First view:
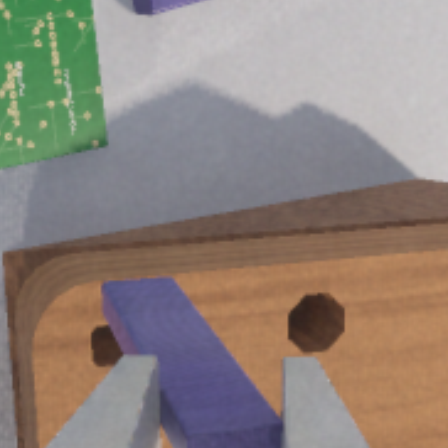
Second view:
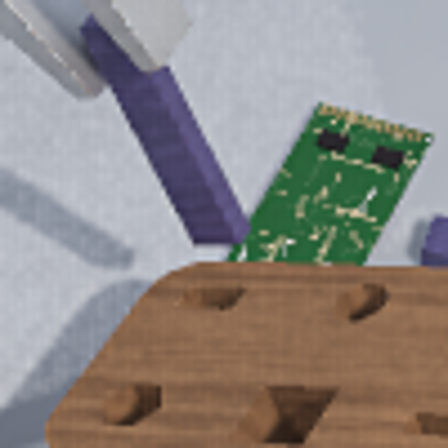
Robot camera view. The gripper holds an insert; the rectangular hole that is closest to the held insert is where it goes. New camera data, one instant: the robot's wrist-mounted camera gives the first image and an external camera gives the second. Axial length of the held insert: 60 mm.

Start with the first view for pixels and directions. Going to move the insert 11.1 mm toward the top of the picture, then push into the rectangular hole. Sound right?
Not yet. That move goes the wrong way. Tilt the insert's rear end 2 degrees right and 4 degrees toward the top of the picture, pivoting on its tip. Move the insert 11.1 mm toward the bottom of the picture. Then push it straight in.
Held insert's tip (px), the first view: [138, 295]
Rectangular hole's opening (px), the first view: [130, 343]
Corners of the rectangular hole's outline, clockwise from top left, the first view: [90, 327], [167, 319], [168, 359], [92, 368]
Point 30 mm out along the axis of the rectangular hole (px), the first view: [175, 398]
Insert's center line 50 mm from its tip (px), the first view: [215, 417]
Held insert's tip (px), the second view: [222, 236]
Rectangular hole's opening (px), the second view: [211, 296]
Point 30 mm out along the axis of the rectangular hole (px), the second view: [164, 184]
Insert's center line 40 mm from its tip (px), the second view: [147, 93]
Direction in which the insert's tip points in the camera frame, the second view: [0.41, 0.78, 0.48]
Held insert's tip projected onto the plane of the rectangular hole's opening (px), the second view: [234, 264]
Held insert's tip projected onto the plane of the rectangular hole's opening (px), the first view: [127, 284]

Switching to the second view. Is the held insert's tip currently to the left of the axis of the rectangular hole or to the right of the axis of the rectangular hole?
Right

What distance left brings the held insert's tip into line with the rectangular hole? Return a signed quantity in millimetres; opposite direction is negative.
+7.2
